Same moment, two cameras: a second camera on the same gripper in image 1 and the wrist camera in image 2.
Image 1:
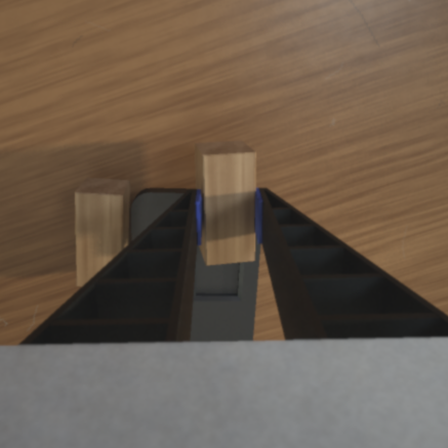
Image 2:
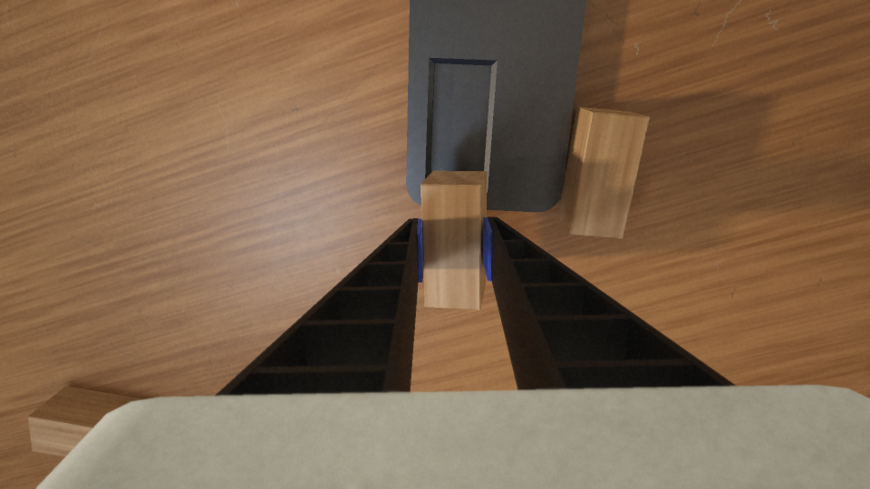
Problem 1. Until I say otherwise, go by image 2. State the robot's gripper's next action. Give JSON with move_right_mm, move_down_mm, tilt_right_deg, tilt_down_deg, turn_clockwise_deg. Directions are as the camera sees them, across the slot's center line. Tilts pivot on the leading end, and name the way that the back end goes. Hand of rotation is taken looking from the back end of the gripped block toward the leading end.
{"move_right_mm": -1.1, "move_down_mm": -38.3, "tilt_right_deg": 7, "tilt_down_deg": 0, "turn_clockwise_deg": 4}
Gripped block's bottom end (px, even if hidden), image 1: x=218, y=192
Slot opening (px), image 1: x=218, y=256
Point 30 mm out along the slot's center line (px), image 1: x=223, y=285
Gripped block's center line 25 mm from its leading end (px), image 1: x=230, y=210
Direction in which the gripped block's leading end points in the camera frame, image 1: [-0.17, -0.33, 0.93]
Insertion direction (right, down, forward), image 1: [-0.05, -0.33, 0.94]
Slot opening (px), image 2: x=459, y=128
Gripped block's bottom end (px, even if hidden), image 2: x=460, y=228
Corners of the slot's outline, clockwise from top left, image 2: x=433, y=63, x=491, y=65, x=483, y=187, x=429, y=185
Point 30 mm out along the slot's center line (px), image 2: x=458, y=137
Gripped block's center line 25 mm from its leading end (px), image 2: x=451, y=249
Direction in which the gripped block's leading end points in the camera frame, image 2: [0.17, -0.32, 0.93]
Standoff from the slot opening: 13.3 mm
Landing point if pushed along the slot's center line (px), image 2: x=460, y=219
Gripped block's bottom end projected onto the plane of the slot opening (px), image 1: x=217, y=184
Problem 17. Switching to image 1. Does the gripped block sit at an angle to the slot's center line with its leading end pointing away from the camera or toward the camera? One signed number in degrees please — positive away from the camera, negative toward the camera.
-1
